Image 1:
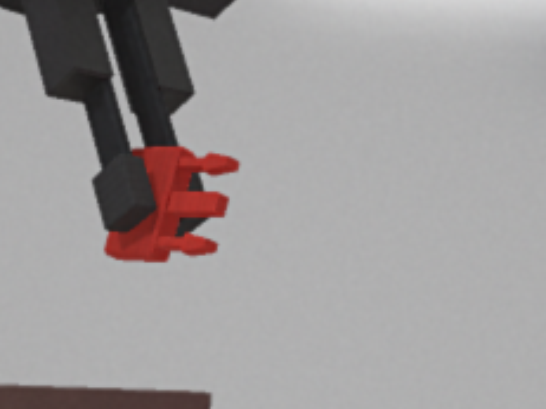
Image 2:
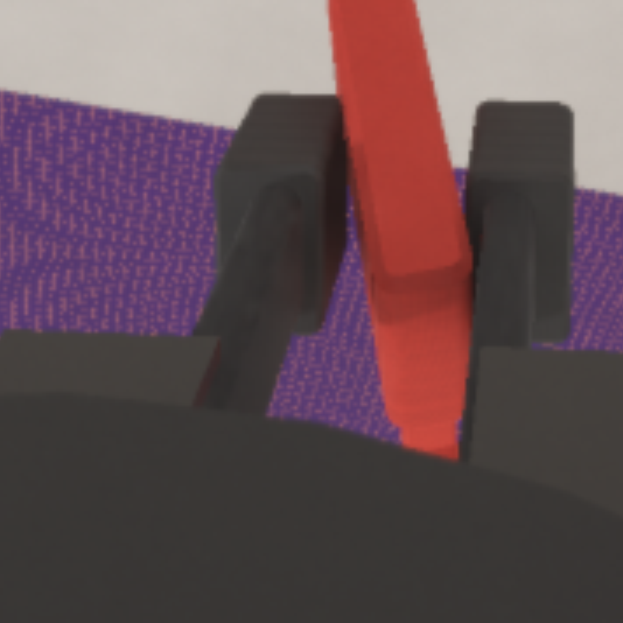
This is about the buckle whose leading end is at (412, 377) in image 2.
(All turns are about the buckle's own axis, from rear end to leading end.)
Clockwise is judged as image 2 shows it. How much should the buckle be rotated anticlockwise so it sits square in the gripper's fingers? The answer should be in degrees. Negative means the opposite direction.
-14
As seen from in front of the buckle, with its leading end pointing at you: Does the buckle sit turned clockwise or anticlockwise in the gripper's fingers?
clockwise
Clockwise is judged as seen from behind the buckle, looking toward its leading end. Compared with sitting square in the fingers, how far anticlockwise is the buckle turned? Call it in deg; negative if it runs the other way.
14
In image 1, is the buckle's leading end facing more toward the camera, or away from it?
toward
